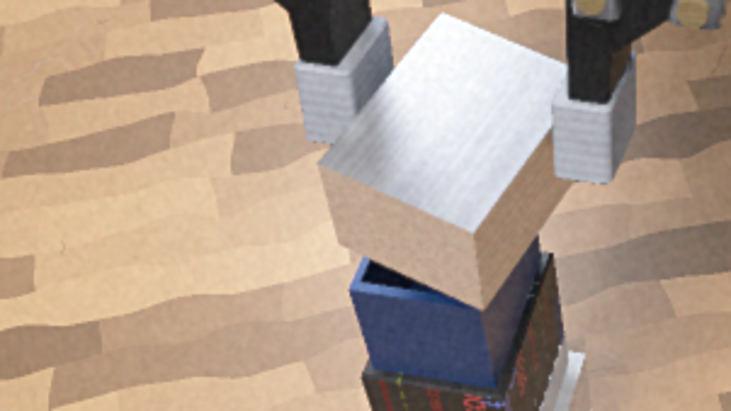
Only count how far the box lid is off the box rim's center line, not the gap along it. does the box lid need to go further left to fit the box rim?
yes

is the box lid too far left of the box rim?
no

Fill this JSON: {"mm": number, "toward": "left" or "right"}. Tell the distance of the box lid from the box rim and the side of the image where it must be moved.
{"mm": 5.6, "toward": "left"}

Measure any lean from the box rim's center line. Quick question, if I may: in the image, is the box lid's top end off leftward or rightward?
It is off 2° rightward.

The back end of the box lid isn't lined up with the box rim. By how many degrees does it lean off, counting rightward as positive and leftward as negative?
+2°

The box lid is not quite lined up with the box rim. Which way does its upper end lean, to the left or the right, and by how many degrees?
To the right, 2°

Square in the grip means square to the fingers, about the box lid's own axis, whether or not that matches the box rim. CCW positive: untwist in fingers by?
+15°

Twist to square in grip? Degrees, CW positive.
-15°

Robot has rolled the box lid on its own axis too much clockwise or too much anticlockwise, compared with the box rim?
clockwise

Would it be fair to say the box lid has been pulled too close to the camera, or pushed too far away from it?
pulled

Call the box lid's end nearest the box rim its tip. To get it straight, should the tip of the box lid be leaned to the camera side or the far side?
Lean it 6° to the camera side.

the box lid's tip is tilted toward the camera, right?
no

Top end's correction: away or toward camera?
away
